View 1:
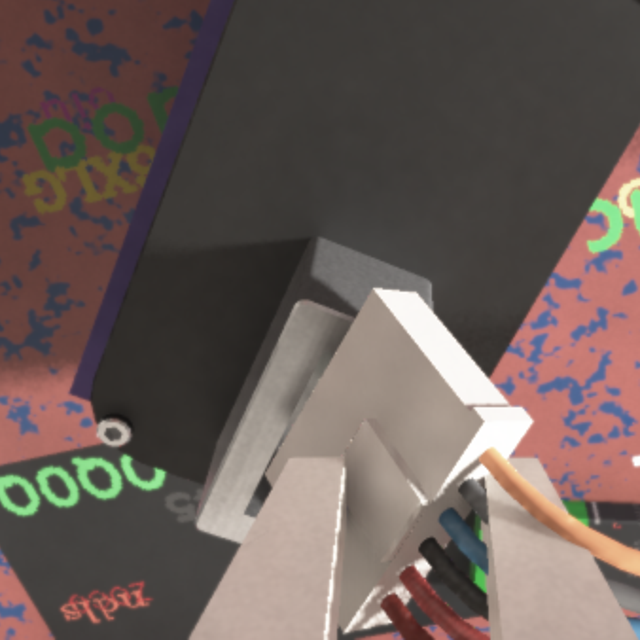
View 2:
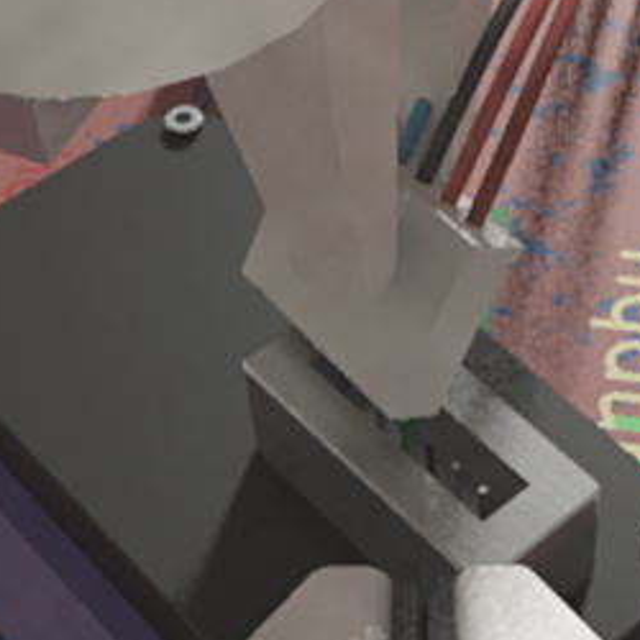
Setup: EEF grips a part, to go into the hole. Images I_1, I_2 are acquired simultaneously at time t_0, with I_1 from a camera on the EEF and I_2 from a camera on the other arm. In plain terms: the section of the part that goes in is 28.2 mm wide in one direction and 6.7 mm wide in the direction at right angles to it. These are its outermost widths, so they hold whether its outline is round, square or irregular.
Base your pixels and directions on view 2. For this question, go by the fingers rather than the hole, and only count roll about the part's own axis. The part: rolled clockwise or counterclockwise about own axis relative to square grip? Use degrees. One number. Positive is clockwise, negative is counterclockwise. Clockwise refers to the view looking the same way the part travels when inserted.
34

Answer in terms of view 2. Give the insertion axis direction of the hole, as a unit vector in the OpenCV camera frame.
[0.03, 0.65, 0.76]

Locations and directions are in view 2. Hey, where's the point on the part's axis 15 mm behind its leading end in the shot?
(386, 226)

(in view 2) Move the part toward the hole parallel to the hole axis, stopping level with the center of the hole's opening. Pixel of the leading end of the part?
(336, 358)

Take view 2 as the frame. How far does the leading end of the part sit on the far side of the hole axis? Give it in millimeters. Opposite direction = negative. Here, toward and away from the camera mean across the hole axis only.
9.5

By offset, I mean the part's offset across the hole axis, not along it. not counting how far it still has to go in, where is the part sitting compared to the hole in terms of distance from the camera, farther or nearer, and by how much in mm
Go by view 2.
farther, 9.5 mm

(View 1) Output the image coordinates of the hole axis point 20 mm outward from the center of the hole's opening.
(287, 571)

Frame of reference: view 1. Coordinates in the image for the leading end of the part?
(338, 383)

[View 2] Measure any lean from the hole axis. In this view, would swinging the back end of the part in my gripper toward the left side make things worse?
No

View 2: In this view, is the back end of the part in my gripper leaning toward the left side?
No

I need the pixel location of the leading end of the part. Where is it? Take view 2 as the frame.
(335, 343)

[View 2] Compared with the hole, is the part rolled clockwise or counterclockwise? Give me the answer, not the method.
Clockwise

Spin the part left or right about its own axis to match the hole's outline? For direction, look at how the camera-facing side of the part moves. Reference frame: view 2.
Right

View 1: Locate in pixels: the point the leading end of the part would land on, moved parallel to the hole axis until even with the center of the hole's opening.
(339, 369)

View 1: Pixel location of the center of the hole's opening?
(307, 444)

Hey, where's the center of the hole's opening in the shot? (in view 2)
(416, 421)

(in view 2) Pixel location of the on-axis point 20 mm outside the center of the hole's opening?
(409, 302)

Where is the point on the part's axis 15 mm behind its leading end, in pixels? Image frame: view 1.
(402, 479)

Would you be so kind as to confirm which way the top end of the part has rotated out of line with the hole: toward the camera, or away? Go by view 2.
Away

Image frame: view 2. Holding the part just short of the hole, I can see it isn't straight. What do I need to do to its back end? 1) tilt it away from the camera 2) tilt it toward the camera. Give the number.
2

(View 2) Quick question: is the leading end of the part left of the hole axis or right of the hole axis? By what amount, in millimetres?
8.0 mm left

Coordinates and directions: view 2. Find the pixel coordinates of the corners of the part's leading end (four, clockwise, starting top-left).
(240, 273), (285, 272), (435, 416), (390, 421)

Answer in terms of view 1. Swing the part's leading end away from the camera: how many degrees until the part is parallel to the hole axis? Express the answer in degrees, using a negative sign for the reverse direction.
9

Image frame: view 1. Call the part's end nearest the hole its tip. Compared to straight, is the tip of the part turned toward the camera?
Yes
